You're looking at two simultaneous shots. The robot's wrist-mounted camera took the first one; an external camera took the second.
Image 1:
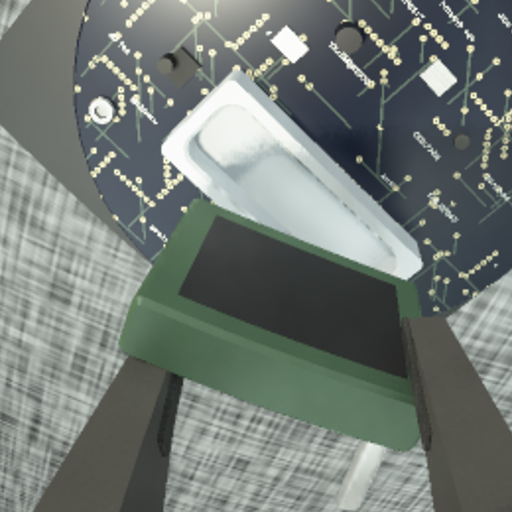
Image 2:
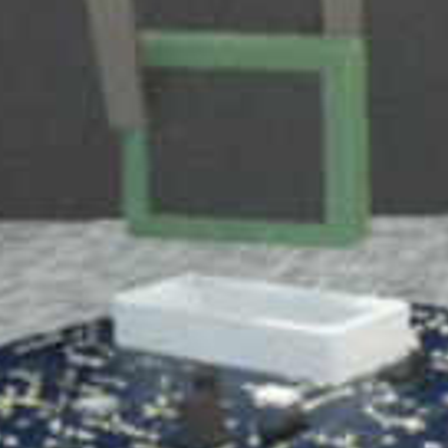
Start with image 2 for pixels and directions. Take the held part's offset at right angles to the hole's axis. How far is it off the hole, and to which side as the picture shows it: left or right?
0.9 mm to the left

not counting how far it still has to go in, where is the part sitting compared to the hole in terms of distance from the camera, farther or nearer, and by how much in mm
farther, 6.1 mm

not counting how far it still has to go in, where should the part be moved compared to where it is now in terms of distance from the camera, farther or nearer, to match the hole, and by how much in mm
nearer, 6.1 mm

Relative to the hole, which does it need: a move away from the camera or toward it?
toward

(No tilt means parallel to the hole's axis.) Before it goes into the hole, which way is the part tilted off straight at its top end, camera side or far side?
Camera side

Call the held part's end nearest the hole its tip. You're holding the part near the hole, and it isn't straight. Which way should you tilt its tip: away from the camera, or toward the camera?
toward

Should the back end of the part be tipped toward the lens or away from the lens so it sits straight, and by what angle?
Away from the lens, 4°

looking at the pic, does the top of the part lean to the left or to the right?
right
